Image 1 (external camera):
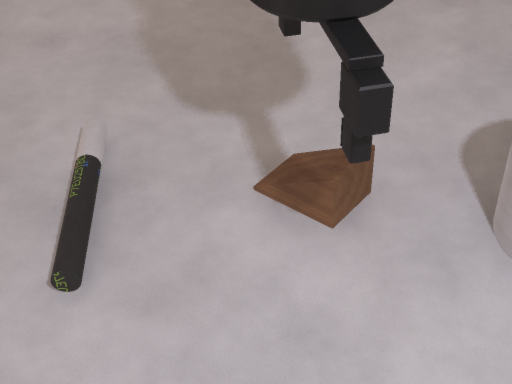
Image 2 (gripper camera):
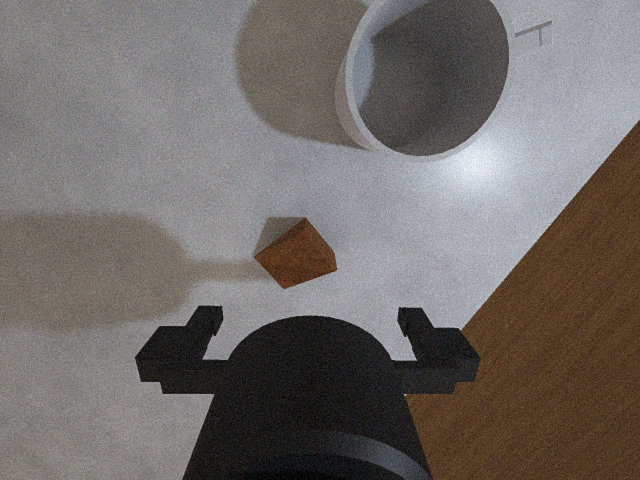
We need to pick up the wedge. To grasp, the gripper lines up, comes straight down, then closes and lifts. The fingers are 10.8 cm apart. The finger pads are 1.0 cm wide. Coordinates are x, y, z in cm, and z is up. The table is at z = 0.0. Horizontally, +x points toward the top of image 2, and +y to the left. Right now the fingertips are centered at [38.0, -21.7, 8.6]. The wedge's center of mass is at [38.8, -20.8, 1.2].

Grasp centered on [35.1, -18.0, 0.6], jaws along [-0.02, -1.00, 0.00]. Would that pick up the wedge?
No
